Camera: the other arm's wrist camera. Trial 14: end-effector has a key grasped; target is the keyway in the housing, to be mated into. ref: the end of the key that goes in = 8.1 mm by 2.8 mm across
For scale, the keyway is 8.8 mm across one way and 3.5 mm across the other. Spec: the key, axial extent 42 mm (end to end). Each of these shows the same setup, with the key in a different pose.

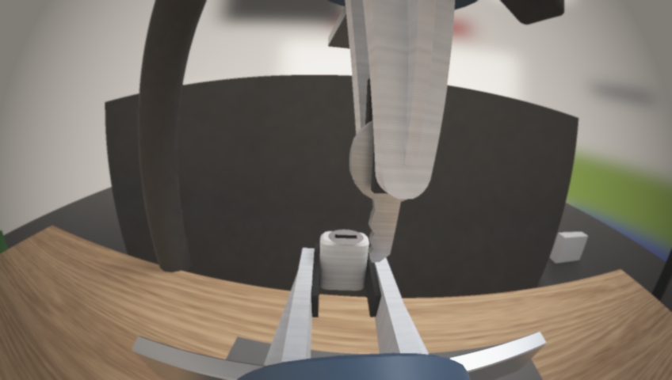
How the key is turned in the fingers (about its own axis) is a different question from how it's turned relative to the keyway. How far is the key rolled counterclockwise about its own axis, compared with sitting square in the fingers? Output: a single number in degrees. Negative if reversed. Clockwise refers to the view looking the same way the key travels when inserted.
-6.8

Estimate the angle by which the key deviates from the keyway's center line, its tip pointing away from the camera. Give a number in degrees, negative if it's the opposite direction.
2.4

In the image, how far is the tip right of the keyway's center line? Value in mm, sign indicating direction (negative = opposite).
10.5

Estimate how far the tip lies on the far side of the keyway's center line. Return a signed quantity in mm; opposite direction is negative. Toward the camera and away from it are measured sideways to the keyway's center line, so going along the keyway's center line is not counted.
-22.5

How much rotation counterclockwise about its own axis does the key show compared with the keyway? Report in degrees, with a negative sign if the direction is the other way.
4.6

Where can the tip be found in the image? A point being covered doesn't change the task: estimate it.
[374, 260]

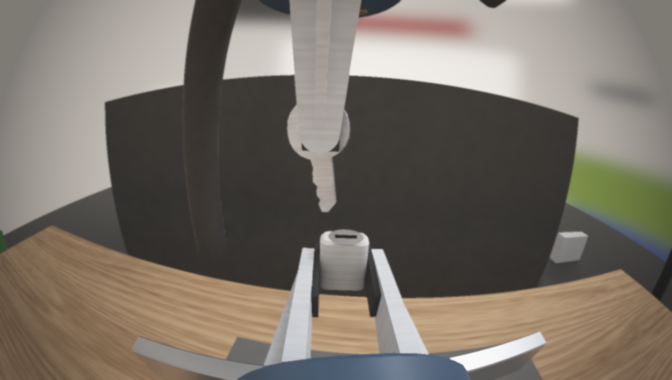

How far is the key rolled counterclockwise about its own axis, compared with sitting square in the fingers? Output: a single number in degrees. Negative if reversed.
-10.1

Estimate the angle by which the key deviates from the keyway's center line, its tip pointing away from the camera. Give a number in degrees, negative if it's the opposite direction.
-0.8

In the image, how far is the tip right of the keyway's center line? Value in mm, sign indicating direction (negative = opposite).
-8.2

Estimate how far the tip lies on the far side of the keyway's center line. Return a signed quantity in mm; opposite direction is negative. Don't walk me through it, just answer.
0.1

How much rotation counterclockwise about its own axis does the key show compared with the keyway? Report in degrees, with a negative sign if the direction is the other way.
-10.1

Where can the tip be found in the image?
[325, 210]

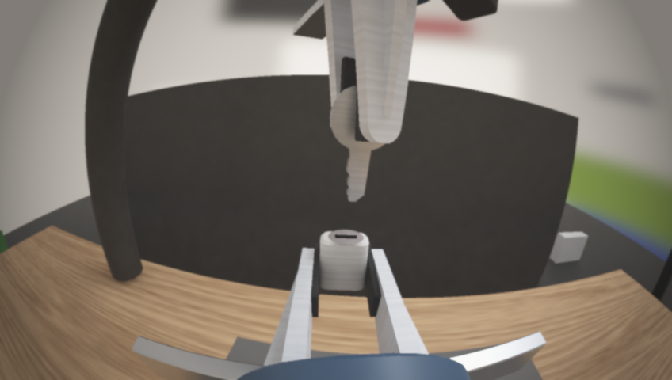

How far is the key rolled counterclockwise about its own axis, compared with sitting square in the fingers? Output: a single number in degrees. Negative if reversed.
-20.7

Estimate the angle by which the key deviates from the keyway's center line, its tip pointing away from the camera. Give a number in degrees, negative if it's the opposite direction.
8.4

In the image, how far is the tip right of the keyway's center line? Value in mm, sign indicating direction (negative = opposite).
1.3

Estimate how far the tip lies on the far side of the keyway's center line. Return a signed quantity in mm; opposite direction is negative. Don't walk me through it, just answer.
0.8

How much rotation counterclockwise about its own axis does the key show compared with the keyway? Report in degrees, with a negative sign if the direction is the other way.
6.1

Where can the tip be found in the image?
[351, 199]
